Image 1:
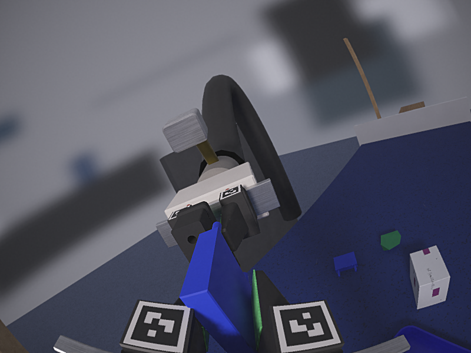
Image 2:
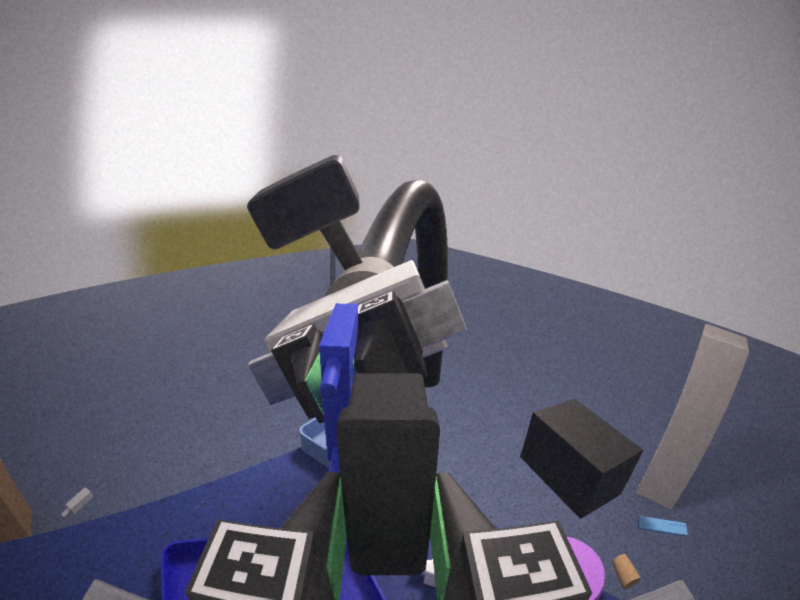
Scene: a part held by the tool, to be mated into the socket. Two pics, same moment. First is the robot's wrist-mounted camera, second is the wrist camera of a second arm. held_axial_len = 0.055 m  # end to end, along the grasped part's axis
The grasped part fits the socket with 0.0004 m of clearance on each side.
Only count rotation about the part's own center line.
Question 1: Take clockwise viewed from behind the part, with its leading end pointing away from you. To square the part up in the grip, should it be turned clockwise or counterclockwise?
clockwise
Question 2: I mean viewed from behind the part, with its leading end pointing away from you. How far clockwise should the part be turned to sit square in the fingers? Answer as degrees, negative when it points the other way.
25
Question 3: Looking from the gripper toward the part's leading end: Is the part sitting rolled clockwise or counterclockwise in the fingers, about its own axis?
counterclockwise
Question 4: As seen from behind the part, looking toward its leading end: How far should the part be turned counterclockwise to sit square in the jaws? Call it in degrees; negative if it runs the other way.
-25
